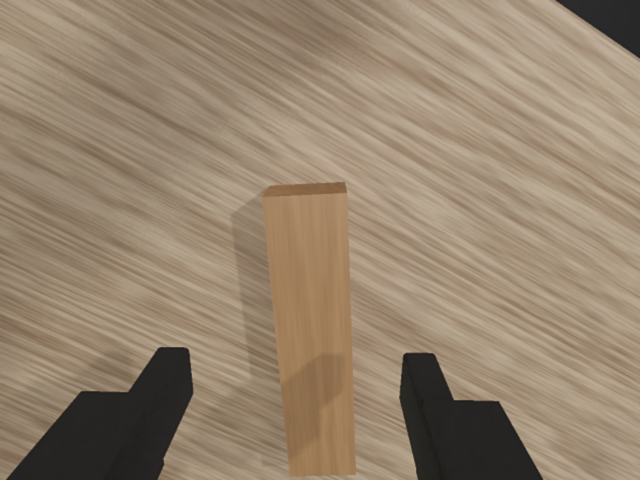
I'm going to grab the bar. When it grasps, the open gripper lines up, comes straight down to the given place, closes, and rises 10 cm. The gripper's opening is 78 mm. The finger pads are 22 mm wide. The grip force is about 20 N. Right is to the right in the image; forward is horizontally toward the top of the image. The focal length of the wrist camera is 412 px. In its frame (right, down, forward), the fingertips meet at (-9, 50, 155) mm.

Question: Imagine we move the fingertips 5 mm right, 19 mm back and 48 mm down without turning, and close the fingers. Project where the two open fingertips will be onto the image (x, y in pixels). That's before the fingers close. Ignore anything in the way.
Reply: (235, 342) and (391, 345)

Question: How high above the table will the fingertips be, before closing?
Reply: 17 mm

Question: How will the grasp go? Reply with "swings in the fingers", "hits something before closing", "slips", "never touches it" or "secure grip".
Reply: secure grip

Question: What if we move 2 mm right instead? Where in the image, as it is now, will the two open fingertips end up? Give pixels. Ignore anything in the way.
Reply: (197, 369) and (404, 374)

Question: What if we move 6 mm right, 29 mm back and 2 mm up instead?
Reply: (213, 434) and (411, 439)

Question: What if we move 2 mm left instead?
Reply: (187, 369) and (394, 374)

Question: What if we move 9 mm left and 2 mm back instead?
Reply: (169, 374) and (375, 378)
